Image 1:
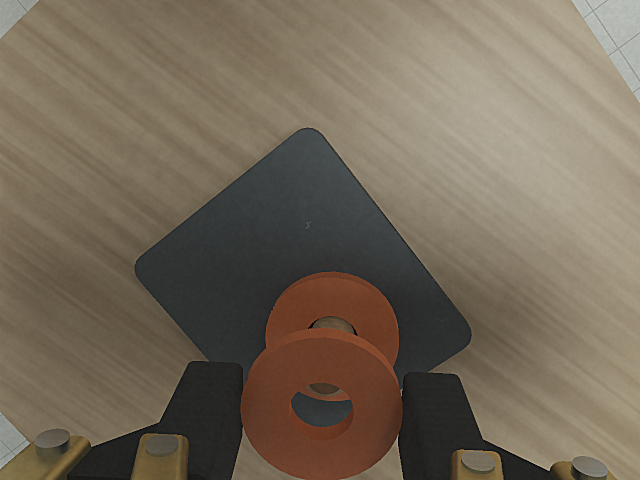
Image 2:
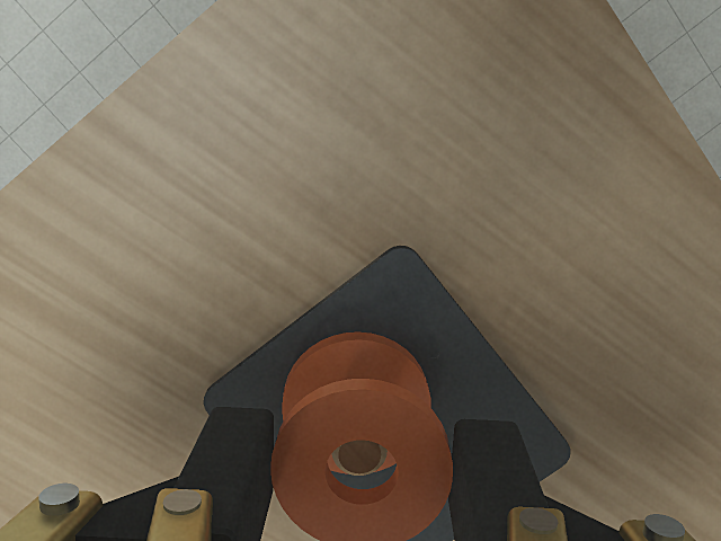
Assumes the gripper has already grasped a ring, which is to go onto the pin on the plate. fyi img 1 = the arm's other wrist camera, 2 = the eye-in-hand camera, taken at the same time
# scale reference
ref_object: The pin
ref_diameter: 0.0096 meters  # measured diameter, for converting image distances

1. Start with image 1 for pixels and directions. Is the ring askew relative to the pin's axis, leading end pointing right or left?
Left
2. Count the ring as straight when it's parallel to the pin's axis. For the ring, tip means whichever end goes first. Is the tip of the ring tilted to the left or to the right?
The tip is tilted to the left.
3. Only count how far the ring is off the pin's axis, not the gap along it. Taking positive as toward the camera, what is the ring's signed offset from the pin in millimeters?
-2 mm
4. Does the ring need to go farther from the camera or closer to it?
Closer to the camera, by 2 mm.
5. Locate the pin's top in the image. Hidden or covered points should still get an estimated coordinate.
(325, 377)
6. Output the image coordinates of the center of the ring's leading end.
(321, 399)
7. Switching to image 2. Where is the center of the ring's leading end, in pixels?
(362, 458)
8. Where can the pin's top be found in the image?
(359, 455)
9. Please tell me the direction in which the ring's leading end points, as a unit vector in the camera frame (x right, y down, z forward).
[0.03, -0.28, 0.96]
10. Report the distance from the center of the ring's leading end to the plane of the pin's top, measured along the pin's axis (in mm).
5 mm
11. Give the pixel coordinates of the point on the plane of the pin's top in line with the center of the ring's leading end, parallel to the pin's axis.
(361, 443)
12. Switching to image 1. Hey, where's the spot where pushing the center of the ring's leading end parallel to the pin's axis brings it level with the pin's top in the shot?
(324, 387)
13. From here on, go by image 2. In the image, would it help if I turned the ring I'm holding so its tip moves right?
No
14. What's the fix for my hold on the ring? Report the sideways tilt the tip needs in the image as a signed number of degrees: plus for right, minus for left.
-4°
